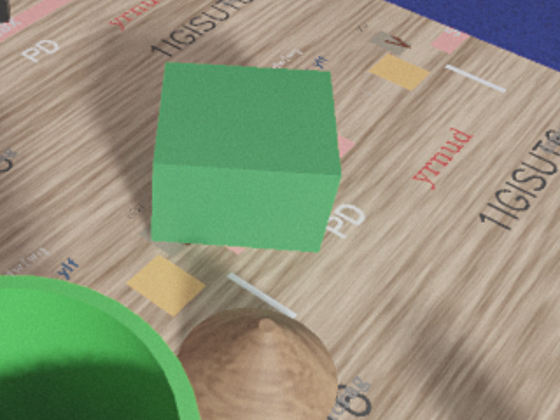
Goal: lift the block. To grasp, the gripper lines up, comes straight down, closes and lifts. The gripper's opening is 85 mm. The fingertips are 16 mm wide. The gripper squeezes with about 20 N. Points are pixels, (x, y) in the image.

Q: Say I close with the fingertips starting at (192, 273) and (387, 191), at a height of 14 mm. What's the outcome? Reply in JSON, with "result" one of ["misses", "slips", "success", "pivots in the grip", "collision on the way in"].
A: {"result": "slips"}
